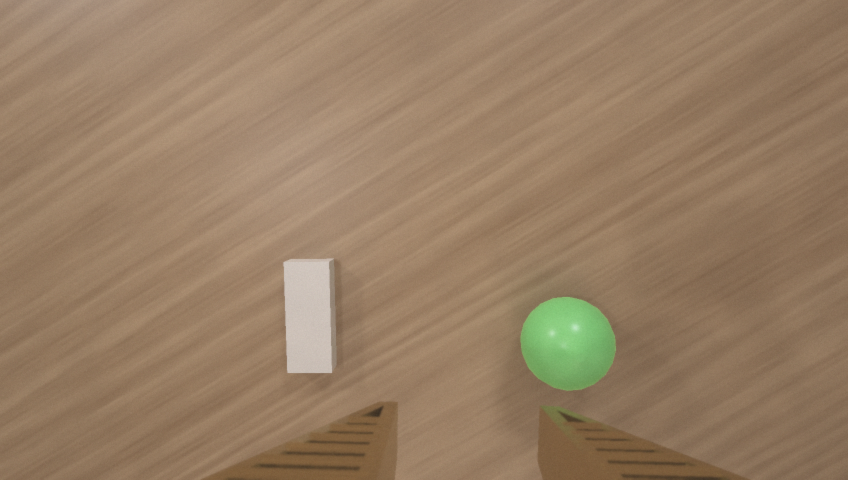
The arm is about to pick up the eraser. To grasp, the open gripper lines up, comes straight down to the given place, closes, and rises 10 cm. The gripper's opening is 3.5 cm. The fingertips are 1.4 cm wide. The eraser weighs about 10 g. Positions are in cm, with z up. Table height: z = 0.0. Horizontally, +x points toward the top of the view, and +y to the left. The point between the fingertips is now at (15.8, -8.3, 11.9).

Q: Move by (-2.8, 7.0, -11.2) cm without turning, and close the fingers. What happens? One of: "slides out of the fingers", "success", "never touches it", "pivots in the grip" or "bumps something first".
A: success
